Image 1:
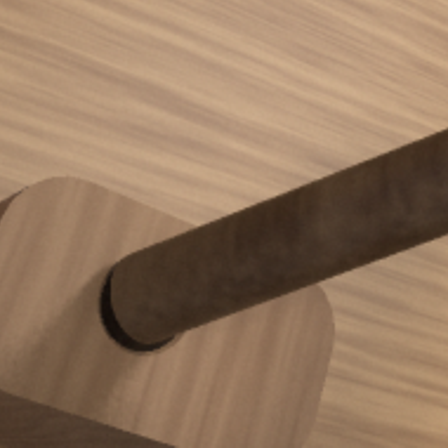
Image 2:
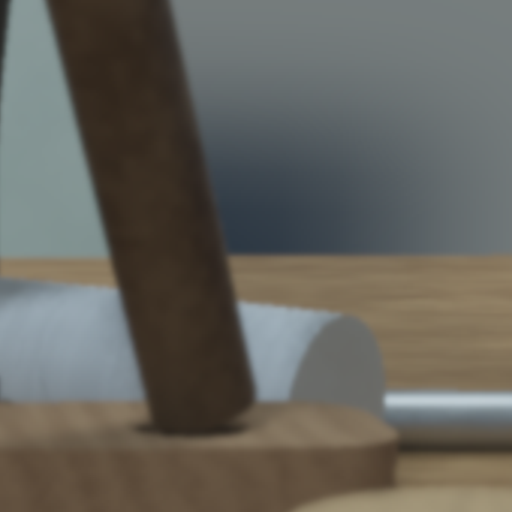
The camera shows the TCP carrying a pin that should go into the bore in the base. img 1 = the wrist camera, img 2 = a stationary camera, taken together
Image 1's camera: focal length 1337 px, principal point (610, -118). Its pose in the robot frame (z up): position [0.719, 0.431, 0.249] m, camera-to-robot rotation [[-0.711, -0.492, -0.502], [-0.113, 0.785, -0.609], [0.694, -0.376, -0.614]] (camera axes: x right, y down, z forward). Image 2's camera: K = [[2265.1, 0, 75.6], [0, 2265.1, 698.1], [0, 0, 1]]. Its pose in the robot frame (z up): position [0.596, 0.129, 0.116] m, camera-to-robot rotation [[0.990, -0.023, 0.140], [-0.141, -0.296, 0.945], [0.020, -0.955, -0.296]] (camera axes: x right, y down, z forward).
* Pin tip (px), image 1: (143, 297)
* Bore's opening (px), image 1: (147, 302)
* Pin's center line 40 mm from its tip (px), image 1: (390, 203)
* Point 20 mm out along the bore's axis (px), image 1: (222, 273)
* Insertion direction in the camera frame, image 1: [-0.69, 0.38, 0.61]
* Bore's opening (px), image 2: (188, 425)
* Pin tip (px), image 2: (203, 403)
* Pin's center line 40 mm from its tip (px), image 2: (120, 54)
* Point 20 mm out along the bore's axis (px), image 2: (194, 241)
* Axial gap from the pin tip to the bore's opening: 2.4 mm
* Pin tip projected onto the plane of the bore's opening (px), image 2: (202, 425)
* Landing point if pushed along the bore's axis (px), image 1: (135, 300)

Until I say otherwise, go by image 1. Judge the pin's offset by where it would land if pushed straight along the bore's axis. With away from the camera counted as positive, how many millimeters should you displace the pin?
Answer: 1.5 mm

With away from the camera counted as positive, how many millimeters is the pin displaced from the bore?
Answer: -1.5 mm

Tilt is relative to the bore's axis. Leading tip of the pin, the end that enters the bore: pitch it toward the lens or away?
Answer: Away

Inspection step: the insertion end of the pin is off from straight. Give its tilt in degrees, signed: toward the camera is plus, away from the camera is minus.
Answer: 22°
